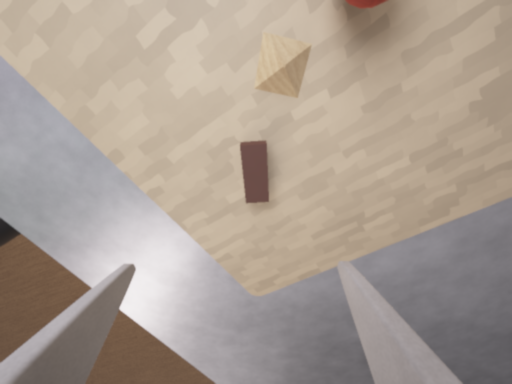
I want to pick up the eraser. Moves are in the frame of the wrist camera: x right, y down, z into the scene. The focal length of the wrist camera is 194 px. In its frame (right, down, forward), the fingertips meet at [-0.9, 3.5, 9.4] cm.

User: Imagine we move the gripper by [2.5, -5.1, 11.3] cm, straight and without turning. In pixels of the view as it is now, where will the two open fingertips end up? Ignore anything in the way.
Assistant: [224, 178] and [316, 177]

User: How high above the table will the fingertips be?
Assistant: -1.7 cm

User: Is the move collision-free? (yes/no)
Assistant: no

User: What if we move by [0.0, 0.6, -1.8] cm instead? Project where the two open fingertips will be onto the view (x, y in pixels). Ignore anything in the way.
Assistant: [106, 299] and [357, 296]

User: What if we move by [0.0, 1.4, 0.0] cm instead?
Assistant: [135, 296] and [337, 294]

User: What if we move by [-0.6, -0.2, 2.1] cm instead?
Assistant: [146, 250] and [312, 248]
